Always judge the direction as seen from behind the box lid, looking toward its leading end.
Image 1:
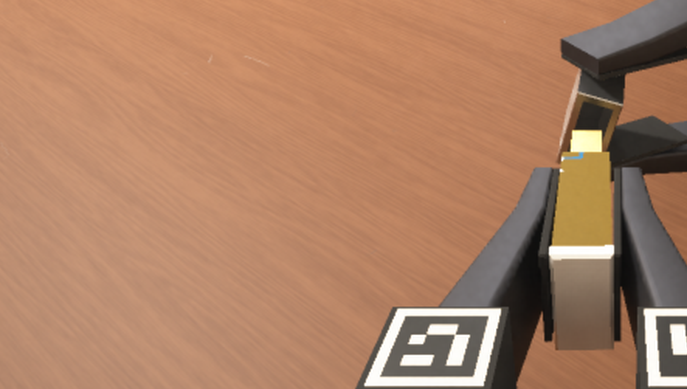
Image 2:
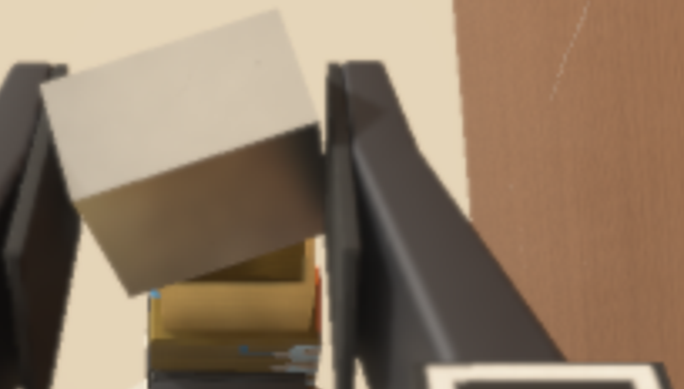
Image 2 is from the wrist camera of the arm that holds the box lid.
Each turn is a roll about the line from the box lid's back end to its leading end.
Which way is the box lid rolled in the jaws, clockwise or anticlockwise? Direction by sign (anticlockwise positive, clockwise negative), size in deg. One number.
17
